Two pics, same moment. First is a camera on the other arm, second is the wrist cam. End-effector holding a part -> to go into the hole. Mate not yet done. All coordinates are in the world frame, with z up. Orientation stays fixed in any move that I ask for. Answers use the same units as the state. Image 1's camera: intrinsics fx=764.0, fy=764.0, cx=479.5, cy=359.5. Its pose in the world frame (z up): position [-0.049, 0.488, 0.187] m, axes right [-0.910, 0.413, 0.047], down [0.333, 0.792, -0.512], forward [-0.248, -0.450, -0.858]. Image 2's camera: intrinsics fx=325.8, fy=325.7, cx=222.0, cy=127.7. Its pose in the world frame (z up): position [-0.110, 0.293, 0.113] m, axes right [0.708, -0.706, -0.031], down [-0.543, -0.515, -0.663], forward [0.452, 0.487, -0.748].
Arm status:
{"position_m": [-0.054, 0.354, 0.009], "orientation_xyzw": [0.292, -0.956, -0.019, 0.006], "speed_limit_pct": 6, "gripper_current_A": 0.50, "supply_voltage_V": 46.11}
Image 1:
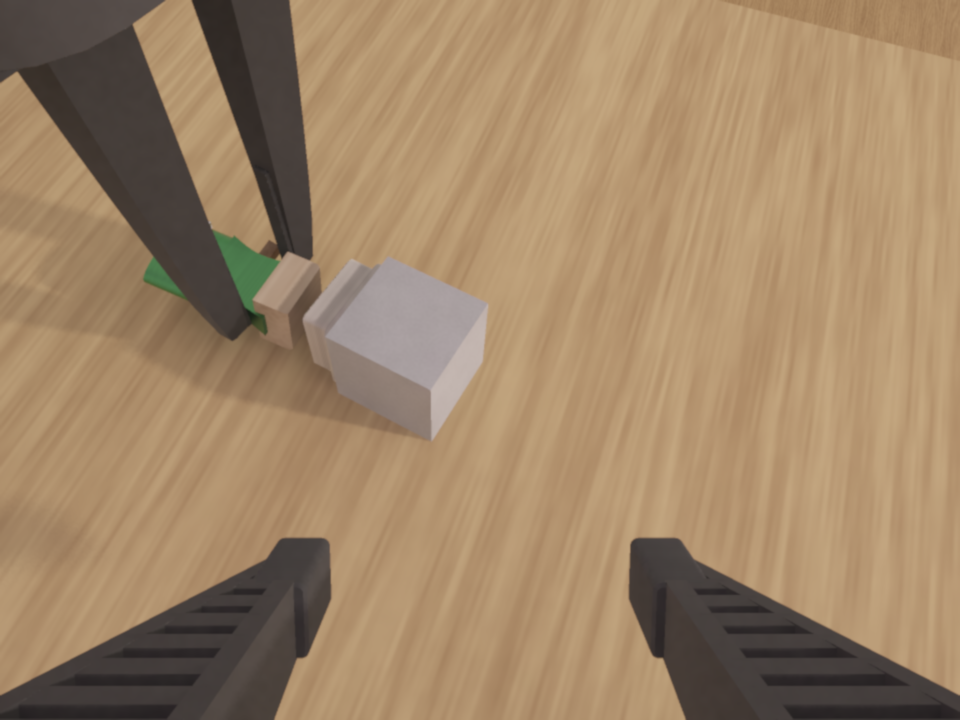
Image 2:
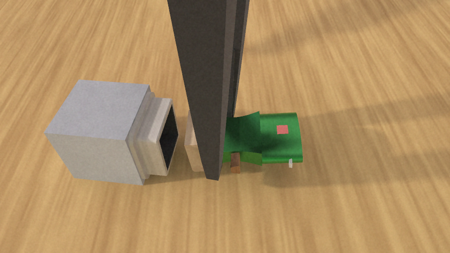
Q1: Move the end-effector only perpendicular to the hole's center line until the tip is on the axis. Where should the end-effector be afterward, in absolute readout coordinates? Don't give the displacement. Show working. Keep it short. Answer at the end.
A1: Now at [-0.054, 0.354, 0.009]
Move by [-0.001, -0.001, 0.003]
x: -0.054 - 0.001 = -0.055
y: 0.354 - 0.001 = 0.353
z: 0.009 + 0.003 = 0.012
=> [-0.055, 0.353, 0.012]
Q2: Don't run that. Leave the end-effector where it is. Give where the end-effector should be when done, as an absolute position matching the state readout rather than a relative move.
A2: [-0.054, 0.354, 0.009]
